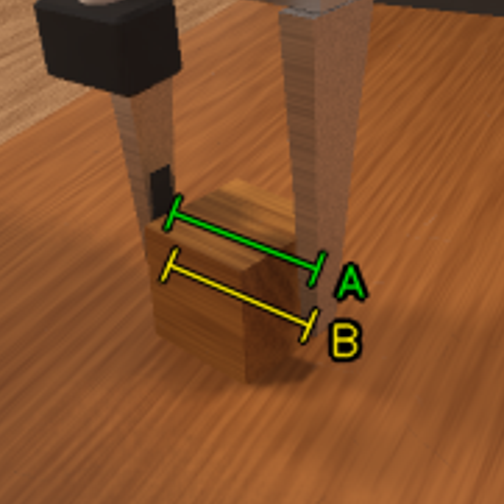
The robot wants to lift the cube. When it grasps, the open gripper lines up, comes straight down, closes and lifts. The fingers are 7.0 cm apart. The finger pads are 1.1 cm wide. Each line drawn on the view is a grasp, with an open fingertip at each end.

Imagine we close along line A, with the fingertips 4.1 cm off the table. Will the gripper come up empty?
No.
